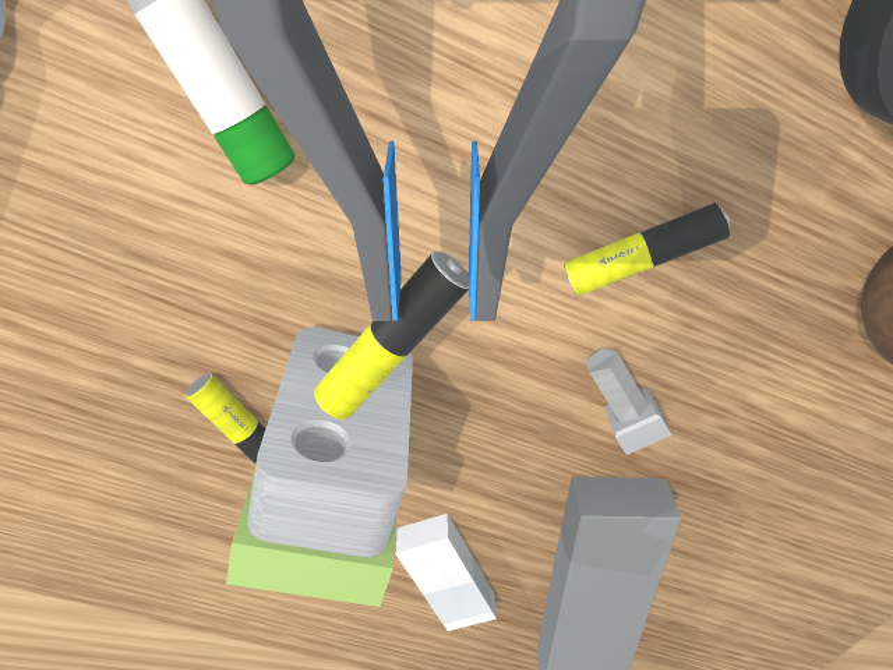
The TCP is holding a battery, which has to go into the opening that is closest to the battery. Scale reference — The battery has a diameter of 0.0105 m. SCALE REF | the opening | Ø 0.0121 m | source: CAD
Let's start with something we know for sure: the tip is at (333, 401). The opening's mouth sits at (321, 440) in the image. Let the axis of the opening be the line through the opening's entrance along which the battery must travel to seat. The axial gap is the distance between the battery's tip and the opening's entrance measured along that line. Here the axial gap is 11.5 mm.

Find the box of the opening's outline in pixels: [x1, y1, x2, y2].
[295, 423, 346, 458]
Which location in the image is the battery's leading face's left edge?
(314, 391)
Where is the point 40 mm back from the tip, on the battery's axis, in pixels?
(440, 282)
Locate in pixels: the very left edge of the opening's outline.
(296, 435)
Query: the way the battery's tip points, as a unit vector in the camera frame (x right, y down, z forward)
[-0.62, 0.65, 0.43]
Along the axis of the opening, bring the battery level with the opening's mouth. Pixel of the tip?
(324, 438)
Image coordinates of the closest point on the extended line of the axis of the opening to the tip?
(329, 403)
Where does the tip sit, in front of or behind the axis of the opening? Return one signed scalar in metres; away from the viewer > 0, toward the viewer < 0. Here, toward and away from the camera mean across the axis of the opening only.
0.0008
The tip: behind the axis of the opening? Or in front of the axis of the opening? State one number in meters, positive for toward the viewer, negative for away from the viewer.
-0.0008
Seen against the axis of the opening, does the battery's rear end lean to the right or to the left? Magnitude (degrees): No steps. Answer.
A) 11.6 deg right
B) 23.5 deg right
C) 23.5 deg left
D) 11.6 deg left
B
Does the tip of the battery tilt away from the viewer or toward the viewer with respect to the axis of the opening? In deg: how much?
away, 1.1 deg
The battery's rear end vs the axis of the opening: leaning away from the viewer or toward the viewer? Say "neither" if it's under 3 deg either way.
neither
